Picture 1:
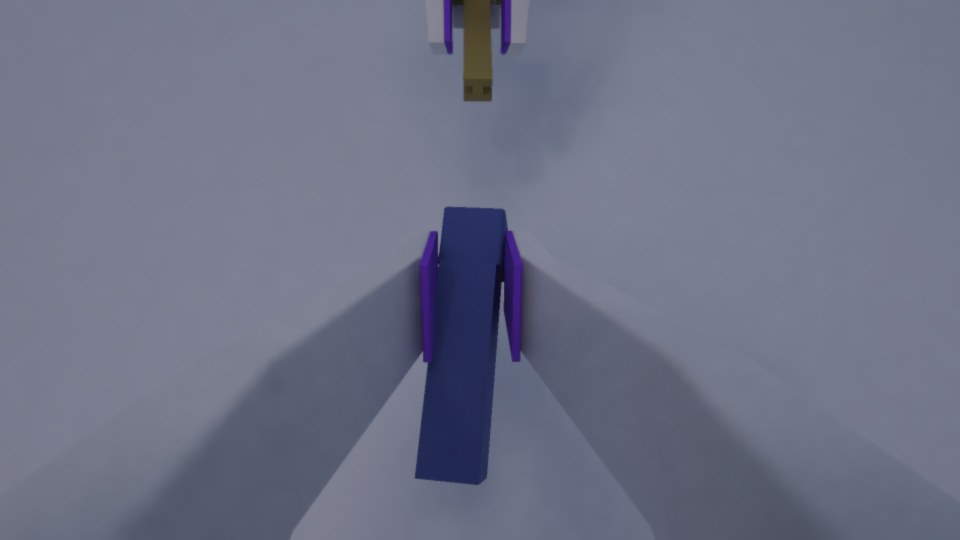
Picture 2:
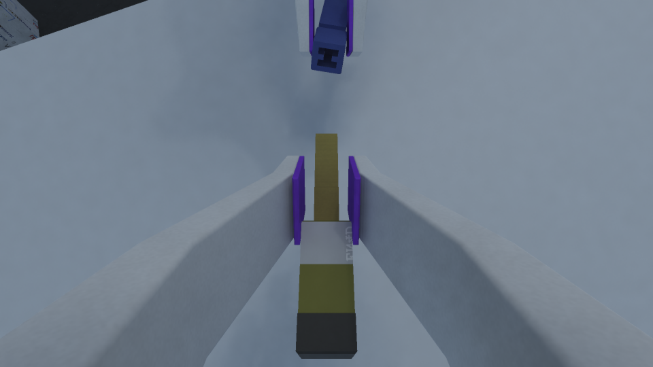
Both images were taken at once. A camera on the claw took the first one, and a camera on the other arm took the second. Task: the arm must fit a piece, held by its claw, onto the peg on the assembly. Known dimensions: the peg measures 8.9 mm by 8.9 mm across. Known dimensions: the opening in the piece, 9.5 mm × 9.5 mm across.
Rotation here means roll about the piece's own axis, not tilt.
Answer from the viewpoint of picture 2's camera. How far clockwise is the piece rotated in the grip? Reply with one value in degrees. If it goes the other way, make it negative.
+7
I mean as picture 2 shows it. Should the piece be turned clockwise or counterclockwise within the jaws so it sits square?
Counterclockwise
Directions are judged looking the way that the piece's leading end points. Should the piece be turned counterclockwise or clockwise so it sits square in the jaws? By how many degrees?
Clockwise, 7 degrees
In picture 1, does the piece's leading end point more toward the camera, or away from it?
Away
